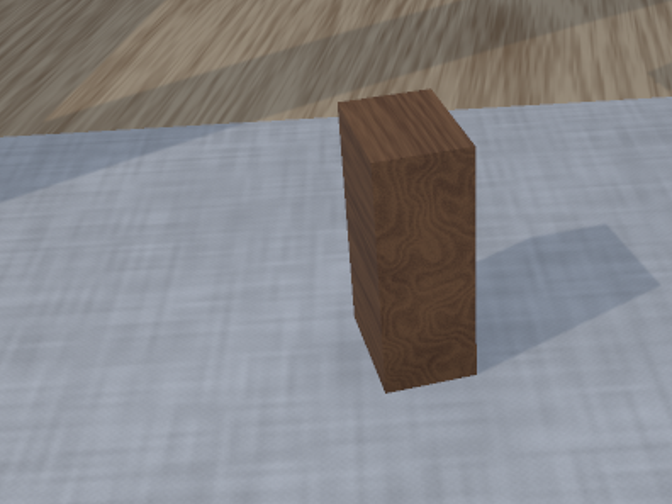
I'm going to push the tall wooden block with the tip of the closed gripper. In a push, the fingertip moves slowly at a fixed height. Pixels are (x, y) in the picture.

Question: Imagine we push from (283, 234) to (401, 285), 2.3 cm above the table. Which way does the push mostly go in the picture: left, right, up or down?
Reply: right

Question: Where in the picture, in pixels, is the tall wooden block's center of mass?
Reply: (408, 241)

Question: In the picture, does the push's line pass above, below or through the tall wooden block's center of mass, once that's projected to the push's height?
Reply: Through it

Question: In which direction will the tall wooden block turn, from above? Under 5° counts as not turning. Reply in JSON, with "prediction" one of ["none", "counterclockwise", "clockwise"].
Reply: {"prediction": "none"}
